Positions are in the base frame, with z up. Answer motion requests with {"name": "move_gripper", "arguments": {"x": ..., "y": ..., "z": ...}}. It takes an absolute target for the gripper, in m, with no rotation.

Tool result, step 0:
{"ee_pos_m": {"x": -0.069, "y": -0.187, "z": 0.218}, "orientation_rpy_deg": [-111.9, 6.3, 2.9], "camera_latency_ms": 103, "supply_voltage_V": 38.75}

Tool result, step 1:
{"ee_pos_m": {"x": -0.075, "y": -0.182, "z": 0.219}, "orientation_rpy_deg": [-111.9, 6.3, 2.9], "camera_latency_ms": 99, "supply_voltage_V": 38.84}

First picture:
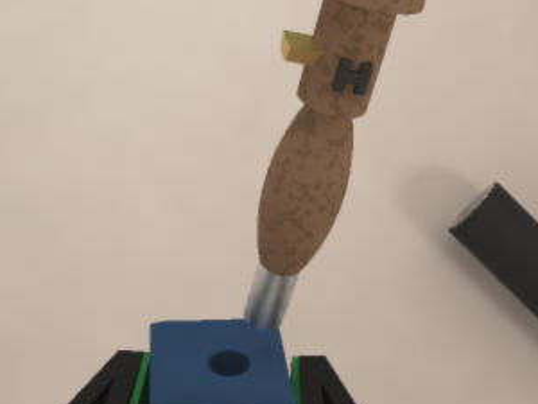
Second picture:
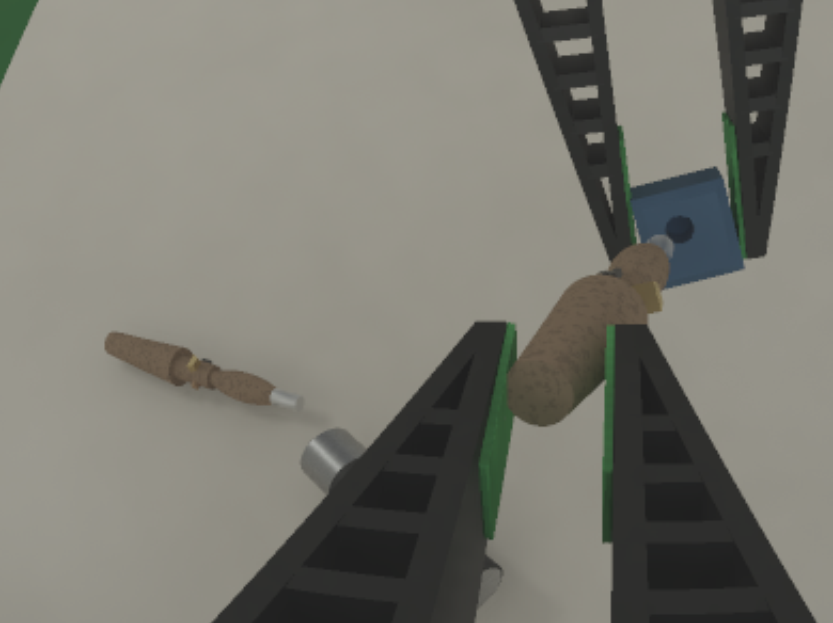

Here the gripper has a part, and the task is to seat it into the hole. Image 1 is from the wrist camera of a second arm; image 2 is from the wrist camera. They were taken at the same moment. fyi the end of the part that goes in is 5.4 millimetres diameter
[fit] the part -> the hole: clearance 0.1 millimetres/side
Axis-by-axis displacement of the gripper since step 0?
{"x": -0.006, "y": 0.005, "z": 0.001}
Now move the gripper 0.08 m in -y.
{"name": "move_gripper", "arguments": {"x": -0.075, "y": -0.262, "z": 0.219}}
